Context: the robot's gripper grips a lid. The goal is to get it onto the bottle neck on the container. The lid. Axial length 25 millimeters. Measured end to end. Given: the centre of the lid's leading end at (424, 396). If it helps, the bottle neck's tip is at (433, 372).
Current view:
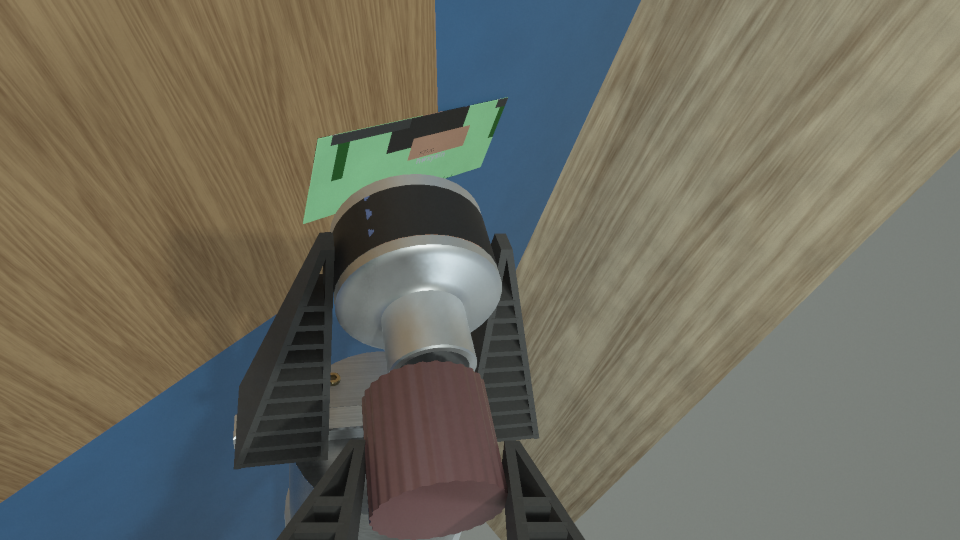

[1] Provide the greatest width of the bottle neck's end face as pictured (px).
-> 86 px

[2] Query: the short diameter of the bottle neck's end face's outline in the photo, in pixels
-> 44 px

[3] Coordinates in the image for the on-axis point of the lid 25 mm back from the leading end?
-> (440, 510)

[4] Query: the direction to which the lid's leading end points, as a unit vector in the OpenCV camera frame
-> [-0.18, -0.73, 0.66]

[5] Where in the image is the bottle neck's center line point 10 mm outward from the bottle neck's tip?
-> (440, 411)

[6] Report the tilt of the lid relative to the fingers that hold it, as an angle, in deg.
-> 18 deg

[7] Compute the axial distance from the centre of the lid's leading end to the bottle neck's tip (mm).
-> 6.1 mm

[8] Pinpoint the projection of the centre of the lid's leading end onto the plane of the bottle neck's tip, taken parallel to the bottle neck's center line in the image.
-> (420, 372)

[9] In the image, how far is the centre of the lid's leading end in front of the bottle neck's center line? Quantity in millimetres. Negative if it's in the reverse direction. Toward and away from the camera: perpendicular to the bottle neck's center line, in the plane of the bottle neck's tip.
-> 0.9

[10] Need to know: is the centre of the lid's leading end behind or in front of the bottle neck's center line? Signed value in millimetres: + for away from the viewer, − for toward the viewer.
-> -0.9

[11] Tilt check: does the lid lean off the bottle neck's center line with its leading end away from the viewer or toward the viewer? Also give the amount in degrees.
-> away, 2 deg

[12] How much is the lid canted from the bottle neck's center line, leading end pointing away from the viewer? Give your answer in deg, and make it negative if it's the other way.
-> 2
